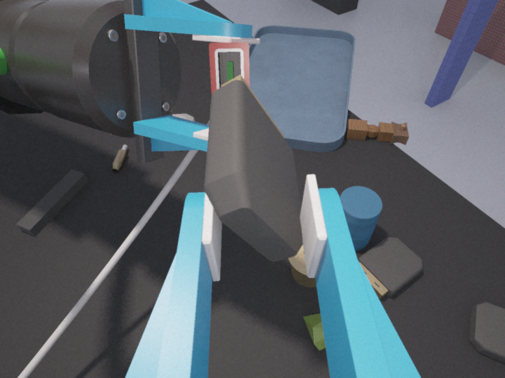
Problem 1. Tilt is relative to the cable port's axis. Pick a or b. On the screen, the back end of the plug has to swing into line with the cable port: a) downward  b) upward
b
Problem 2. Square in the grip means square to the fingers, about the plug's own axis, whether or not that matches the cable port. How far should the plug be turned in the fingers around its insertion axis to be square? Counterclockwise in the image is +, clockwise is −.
-30°
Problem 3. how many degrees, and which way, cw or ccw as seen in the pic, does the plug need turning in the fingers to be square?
30° cw
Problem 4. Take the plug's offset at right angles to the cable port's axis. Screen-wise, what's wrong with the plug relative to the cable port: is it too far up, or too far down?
It's too far down on the screen.
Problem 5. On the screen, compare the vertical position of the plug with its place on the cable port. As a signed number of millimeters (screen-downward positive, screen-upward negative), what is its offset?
+3.9 mm
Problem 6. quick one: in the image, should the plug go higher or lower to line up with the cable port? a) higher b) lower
a
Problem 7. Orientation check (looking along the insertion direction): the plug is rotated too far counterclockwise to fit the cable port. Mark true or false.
True
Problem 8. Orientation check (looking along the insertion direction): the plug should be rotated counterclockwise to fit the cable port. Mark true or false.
False
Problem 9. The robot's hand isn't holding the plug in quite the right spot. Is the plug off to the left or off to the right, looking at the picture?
It's off to the right.
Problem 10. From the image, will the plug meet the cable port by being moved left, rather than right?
Yes
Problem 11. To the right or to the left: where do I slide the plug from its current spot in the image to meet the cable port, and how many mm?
To the left, 8.4 mm
